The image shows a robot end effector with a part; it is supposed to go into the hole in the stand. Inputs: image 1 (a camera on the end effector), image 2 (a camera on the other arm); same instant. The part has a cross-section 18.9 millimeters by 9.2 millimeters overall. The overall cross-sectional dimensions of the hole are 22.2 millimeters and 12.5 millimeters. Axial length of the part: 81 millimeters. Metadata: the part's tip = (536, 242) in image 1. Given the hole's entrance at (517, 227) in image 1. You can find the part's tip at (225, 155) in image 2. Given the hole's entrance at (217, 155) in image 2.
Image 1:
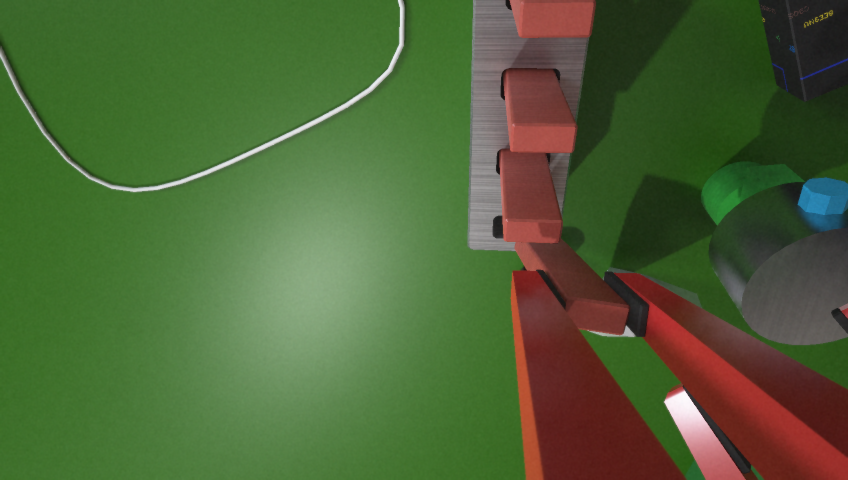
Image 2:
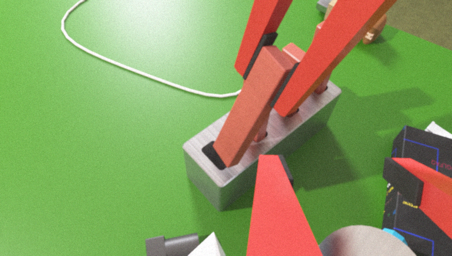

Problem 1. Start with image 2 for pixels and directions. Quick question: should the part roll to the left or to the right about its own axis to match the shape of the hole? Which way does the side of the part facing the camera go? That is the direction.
right
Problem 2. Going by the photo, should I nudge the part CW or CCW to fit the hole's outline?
Nudge it 9° CCW.
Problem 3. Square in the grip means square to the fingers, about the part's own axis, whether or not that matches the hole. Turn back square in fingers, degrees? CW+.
-8°
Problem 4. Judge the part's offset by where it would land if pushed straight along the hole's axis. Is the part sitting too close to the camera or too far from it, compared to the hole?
Too close
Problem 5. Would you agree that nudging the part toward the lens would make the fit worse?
Yes
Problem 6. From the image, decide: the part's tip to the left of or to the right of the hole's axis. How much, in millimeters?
right, 5 mm
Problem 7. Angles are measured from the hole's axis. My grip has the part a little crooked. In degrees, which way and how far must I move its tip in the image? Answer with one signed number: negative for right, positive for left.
-18°
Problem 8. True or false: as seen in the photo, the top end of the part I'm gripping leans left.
False
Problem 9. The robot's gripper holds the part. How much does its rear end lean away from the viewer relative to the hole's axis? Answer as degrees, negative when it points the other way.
10
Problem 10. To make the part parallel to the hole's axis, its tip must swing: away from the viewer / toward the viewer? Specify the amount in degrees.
away, 10°
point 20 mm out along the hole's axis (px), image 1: (519, 253)
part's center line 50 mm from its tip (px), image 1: (566, 279)
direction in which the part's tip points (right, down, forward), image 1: [0.02, -0.23, 0.97]
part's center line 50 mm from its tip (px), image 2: (255, 101)
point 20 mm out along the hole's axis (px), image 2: (217, 139)
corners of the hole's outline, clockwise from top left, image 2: (199, 149), (213, 139), (235, 160), (220, 171)
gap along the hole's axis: 11 mm
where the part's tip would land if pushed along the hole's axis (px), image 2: (224, 163)
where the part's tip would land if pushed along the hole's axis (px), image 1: (534, 228)
